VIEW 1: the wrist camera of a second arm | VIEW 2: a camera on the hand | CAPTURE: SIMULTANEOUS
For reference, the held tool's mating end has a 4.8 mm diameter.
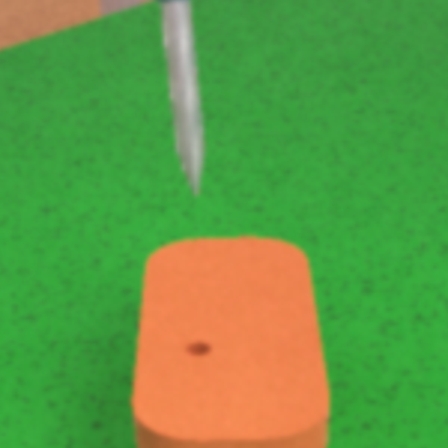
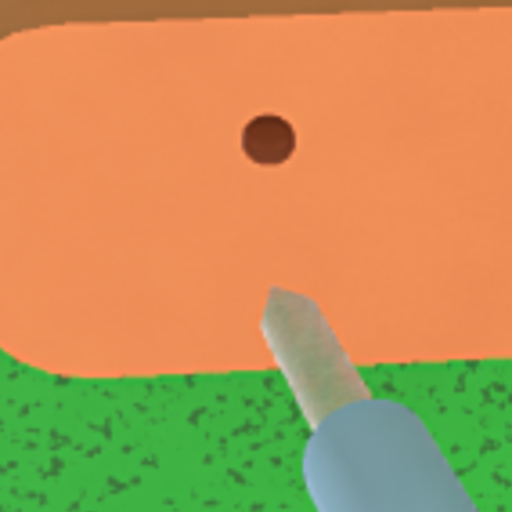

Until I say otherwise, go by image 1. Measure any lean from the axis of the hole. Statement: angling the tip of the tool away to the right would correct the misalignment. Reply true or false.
false
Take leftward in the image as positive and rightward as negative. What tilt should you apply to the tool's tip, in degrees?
4°
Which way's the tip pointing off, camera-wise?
Toward the camera.
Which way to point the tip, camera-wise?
Away from the camera.
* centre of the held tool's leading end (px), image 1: [195, 195]
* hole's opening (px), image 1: [198, 349]
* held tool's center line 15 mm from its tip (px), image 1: [185, 104]
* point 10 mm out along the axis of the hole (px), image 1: [196, 302]
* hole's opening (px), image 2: [268, 140]
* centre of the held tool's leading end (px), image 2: [273, 289]
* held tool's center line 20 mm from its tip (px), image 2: [327, 387]
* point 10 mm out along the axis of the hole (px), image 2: [269, 182]
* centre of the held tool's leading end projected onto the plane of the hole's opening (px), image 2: [271, 145]
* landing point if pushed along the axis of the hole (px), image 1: [201, 348]
